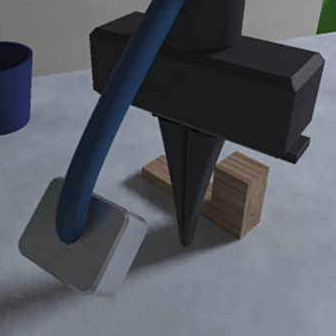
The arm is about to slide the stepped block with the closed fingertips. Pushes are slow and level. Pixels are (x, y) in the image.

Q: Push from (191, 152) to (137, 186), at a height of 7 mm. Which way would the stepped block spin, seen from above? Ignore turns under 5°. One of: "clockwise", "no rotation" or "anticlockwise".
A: anticlockwise
